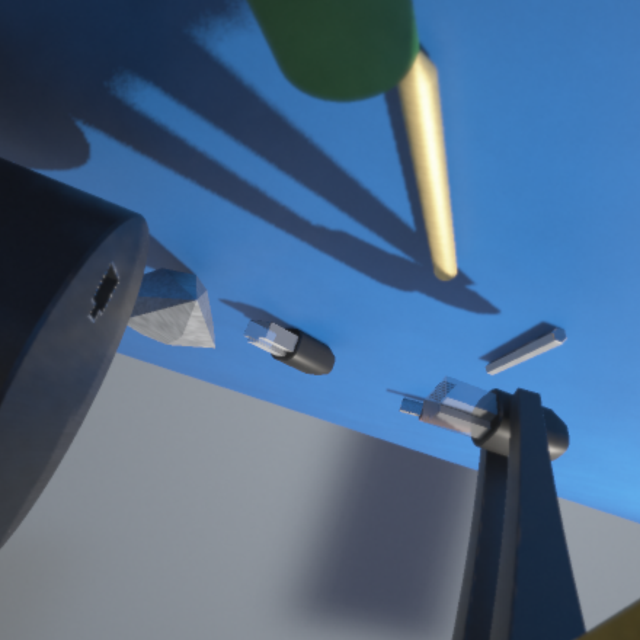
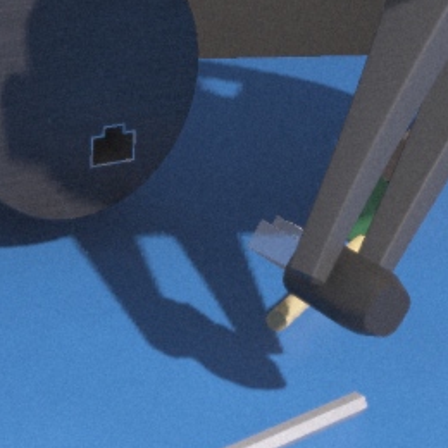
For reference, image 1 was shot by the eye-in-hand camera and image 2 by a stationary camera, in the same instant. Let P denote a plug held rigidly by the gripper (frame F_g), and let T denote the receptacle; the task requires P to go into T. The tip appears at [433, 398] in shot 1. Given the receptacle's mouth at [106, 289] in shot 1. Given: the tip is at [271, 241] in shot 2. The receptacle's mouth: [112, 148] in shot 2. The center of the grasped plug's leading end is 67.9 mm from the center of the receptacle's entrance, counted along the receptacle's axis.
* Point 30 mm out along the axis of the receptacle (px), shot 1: [274, 345]
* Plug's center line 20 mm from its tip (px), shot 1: [500, 421]
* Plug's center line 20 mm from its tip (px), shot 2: [326, 275]
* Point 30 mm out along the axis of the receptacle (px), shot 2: [176, 186]
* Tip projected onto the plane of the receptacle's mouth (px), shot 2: [113, 149]
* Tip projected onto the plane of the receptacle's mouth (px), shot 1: [106, 288]

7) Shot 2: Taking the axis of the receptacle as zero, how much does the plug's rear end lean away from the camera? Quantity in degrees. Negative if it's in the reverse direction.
-1

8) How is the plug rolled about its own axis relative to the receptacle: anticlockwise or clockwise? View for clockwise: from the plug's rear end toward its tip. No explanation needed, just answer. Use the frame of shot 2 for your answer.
Clockwise

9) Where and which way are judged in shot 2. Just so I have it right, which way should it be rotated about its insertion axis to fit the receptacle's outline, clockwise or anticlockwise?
Anticlockwise

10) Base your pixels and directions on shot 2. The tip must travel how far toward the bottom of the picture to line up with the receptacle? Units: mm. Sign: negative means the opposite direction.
-0.1

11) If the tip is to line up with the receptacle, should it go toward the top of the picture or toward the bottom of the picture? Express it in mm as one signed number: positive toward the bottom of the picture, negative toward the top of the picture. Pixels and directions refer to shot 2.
-0.1

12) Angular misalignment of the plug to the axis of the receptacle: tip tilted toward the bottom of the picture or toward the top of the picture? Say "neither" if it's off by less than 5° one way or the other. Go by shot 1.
neither
